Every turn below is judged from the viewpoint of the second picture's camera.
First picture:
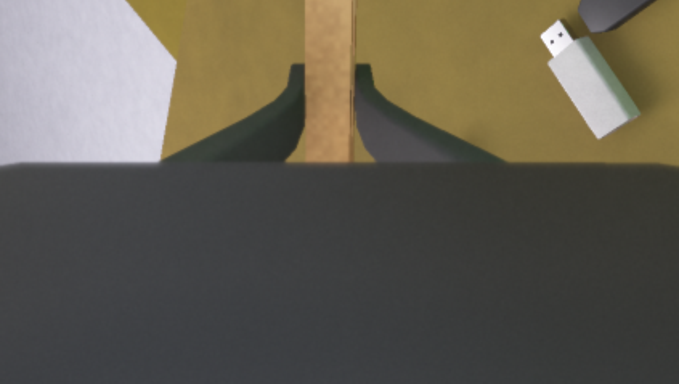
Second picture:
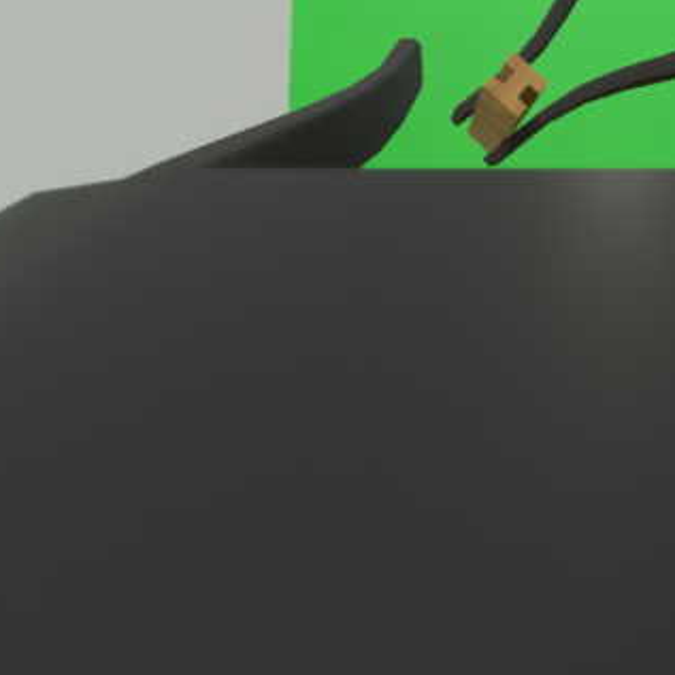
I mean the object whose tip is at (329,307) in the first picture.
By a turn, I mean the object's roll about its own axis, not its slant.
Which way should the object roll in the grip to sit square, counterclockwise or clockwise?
clockwise

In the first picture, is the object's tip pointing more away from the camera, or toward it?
away
